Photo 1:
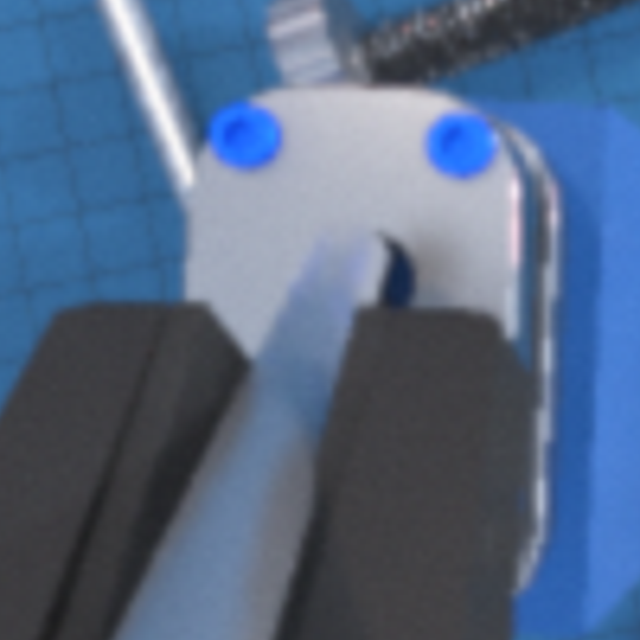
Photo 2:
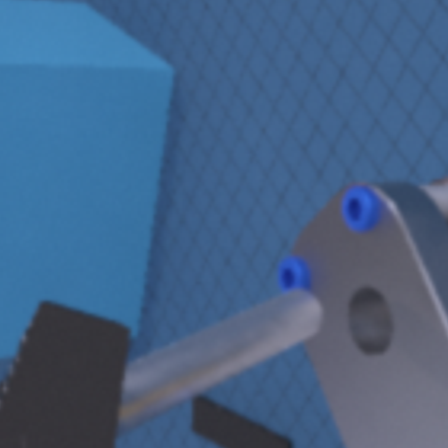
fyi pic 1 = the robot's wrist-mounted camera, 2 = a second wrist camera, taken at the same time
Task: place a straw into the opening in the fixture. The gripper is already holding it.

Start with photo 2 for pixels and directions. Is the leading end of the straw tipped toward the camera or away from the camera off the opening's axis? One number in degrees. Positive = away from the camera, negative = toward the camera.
18
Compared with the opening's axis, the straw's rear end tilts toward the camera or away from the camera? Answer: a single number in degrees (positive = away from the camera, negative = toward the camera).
-18
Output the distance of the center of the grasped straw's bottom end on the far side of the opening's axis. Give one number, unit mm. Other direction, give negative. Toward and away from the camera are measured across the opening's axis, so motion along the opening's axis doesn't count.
-1.5
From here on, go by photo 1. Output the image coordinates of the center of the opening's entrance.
[363, 282]
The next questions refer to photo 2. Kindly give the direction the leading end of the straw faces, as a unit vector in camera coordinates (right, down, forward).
[0.42, -0.28, 0.86]
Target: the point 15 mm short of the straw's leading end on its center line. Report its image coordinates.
[229, 347]
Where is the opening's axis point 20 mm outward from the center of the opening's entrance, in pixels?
[245, 343]
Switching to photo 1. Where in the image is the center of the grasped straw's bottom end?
[347, 256]
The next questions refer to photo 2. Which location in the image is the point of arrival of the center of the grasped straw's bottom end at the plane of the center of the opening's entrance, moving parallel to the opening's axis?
[373, 301]
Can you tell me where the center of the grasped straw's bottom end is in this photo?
[301, 312]
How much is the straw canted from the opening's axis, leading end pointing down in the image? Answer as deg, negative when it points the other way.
-11
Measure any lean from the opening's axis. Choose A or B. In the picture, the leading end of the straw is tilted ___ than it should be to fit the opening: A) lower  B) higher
B
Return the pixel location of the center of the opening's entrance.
[369, 321]
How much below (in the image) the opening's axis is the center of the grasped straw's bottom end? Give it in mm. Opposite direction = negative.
-2.8
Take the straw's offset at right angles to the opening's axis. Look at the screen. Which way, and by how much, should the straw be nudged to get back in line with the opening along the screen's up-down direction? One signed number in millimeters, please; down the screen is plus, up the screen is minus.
+2.8 mm
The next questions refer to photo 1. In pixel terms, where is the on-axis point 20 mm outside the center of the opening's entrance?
[283, 277]
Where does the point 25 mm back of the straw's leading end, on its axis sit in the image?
[311, 347]
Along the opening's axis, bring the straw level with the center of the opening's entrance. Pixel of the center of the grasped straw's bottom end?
[390, 261]
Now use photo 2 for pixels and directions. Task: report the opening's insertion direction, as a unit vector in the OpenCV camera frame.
[0.71, -0.14, 0.69]
